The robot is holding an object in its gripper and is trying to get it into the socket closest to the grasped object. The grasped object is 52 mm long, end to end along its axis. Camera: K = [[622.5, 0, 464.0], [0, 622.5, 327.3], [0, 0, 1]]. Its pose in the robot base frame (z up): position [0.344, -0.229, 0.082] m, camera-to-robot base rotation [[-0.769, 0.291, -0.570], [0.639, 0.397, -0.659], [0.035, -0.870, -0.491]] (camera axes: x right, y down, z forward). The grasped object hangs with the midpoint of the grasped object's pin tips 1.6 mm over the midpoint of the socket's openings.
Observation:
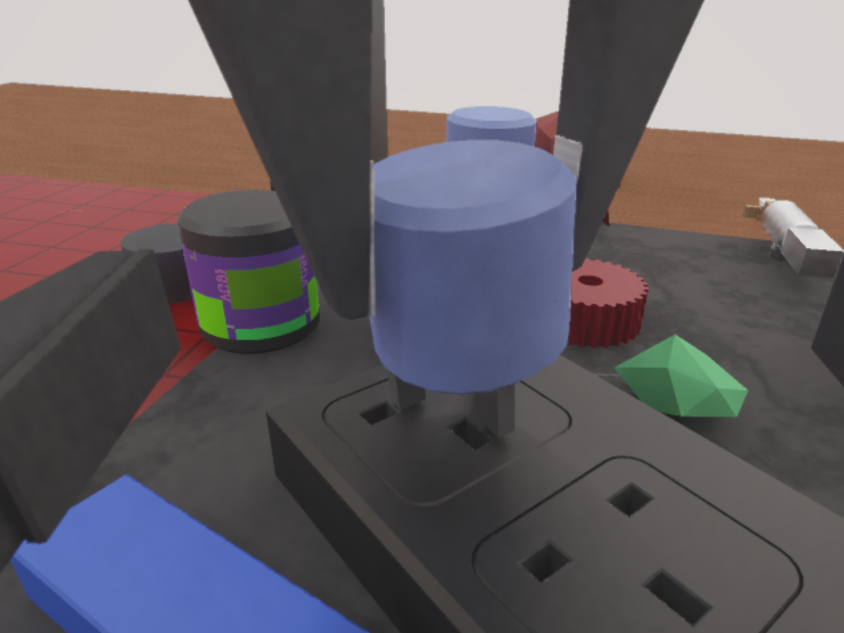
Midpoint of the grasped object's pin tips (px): (475, 405)
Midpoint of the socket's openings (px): (447, 415)
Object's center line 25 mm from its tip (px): (470, 305)
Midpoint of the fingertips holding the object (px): (466, 287)
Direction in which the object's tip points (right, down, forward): [0.05, 0.83, 0.55]
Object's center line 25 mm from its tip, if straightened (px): (481, 300)
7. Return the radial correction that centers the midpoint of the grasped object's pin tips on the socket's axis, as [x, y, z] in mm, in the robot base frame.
[5.5, -2.6, 0.0]
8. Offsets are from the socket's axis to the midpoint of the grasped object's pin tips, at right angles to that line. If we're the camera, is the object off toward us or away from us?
away from us
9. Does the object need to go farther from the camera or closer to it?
Closer to the camera, by 1.7 mm.
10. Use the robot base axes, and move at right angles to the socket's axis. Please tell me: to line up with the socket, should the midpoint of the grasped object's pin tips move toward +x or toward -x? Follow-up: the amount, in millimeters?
5.5 mm +x
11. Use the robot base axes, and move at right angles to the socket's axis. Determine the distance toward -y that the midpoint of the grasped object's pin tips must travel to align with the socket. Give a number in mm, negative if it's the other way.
2.6
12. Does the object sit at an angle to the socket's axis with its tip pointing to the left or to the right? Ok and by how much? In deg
5° right
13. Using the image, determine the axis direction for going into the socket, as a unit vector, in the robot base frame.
[0.00, 0.00, -1.00]
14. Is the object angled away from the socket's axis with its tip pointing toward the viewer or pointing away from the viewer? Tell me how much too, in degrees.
4° away
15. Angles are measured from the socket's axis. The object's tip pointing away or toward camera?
away
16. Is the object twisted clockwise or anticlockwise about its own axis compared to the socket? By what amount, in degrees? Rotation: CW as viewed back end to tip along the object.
8° clockwise
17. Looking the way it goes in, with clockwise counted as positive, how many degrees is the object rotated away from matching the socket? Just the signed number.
+8
